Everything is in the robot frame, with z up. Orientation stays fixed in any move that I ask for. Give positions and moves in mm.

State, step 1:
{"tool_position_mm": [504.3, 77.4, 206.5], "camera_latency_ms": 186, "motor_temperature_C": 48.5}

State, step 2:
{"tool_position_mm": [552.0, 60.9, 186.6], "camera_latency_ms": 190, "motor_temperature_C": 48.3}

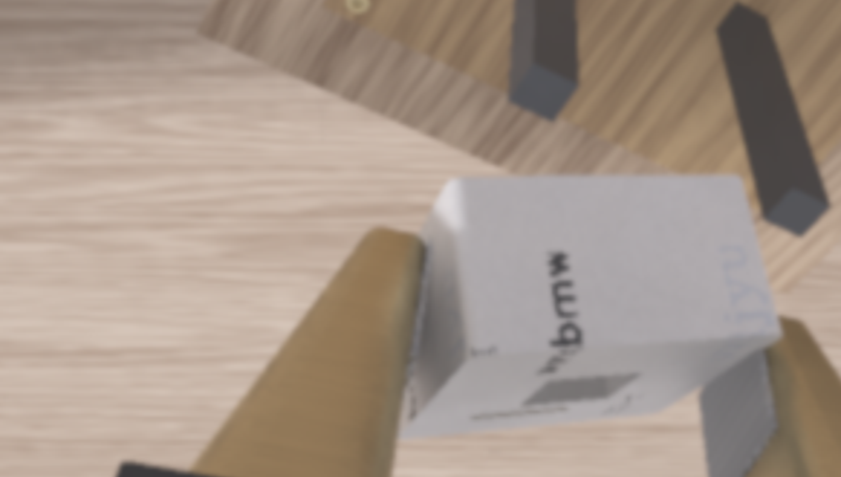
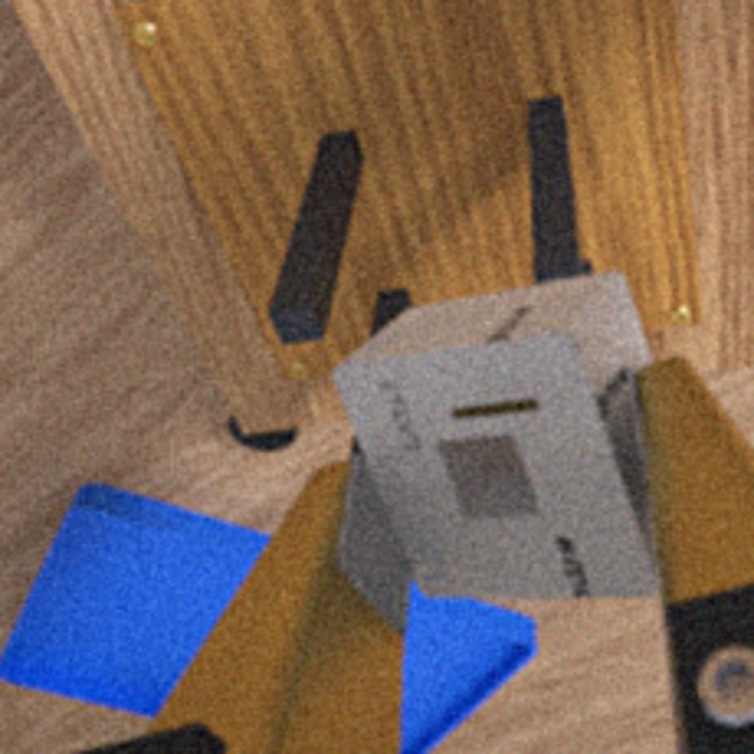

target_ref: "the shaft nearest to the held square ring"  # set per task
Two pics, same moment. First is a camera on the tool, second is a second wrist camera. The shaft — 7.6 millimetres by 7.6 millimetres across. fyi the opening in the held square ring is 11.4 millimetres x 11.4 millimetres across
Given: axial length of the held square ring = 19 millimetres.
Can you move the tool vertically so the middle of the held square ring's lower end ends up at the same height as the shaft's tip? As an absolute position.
[552.0, 60.9, 160.2]

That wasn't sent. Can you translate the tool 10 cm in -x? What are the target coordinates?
[452.0, 60.9, 186.6]
